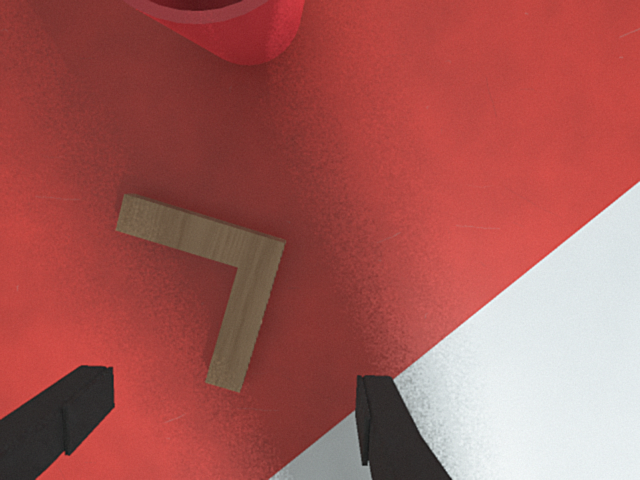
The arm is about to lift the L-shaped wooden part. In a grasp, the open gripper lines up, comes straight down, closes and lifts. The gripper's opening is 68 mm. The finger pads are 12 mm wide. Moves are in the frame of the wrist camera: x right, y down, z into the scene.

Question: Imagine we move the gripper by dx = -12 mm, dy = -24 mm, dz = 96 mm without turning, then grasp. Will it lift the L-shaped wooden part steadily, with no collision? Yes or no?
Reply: Yes

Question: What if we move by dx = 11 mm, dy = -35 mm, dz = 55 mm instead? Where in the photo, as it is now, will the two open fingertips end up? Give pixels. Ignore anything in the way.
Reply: [205, 256] and [369, 262]
